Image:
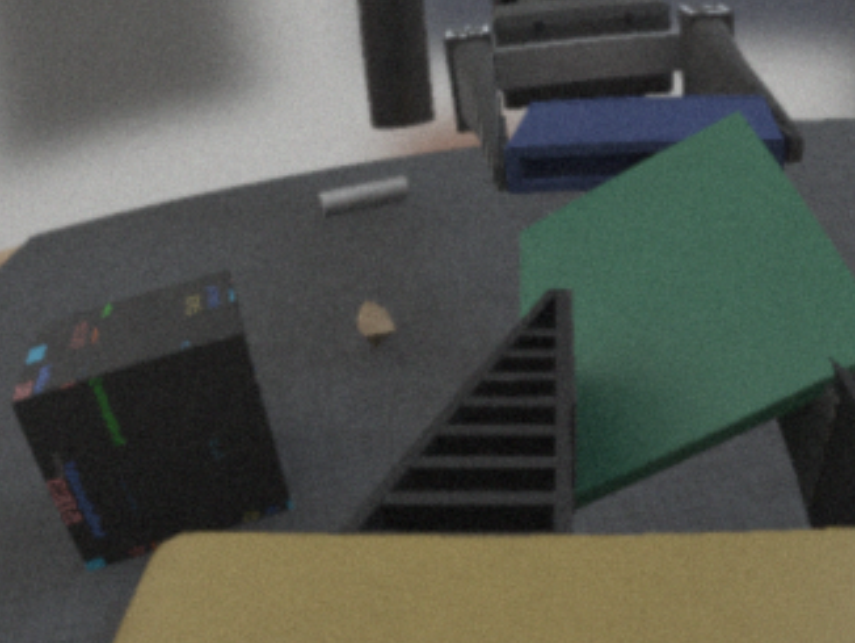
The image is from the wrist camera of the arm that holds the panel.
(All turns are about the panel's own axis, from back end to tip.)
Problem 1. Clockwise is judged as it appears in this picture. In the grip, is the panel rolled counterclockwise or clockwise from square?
counterclockwise

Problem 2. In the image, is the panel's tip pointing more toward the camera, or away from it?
away
